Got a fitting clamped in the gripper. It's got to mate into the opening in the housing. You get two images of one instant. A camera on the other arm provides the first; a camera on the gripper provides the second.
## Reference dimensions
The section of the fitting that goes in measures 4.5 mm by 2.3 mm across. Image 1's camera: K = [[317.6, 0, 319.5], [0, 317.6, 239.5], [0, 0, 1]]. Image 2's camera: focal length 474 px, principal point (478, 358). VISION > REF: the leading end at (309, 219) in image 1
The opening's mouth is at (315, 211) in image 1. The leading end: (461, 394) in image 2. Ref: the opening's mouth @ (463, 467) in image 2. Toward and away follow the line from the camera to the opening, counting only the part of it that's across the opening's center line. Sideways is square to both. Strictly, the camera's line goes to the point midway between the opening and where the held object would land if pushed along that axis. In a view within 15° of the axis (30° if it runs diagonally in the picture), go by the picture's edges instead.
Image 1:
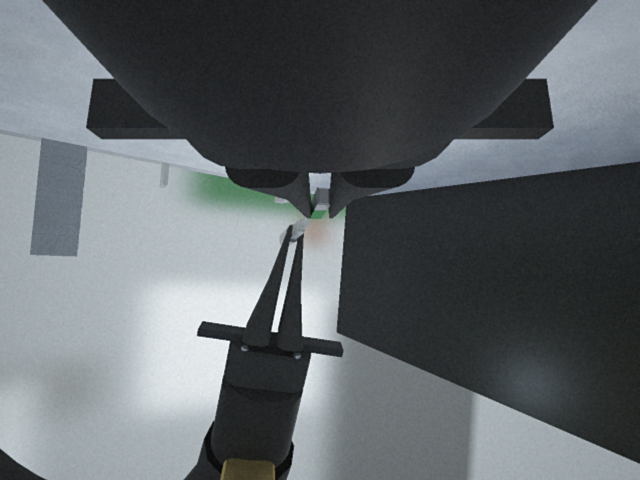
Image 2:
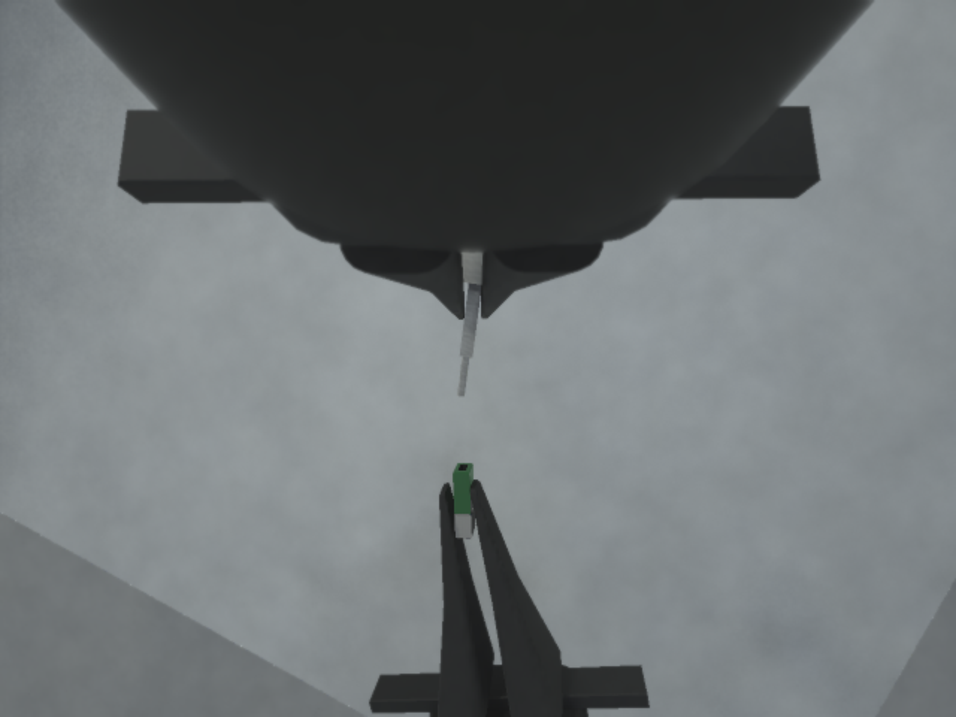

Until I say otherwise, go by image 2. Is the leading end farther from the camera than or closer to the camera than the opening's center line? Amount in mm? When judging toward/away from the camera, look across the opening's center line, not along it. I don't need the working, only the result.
2 mm farther
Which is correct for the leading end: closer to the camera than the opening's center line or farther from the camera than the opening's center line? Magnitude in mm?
2 mm farther
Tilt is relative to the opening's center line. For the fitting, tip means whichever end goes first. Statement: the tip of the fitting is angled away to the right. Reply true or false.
false
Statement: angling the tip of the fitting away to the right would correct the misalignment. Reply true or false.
true
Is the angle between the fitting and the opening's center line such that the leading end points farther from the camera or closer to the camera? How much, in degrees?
2 degrees farther
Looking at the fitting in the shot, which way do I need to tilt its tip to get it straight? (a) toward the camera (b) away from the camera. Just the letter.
a
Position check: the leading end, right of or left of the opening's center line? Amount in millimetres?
0 mm
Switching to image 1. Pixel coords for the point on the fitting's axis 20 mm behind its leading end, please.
(299, 227)
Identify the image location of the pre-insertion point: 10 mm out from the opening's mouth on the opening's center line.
(312, 216)
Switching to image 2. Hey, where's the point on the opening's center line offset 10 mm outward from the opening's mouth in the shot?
(461, 438)
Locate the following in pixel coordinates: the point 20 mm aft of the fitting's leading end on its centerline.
(468, 333)
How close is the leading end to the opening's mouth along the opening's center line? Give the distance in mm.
24 mm
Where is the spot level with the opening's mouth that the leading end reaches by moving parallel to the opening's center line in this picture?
(463, 464)
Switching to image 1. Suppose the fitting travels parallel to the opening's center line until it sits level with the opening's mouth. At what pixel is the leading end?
(315, 207)
